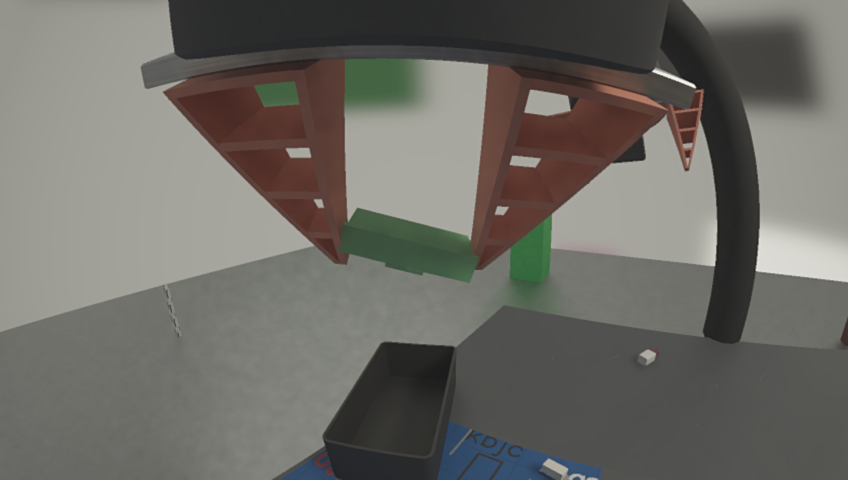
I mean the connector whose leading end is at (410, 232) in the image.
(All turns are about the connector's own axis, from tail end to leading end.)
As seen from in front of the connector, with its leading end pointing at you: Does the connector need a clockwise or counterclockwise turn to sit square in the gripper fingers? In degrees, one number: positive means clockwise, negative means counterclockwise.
+13
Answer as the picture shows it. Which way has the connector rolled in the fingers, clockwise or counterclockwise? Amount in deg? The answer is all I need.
clockwise, 13 deg
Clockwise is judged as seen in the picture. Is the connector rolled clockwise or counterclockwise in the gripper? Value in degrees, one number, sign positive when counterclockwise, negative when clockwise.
-13
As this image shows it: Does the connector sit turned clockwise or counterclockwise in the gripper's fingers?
clockwise
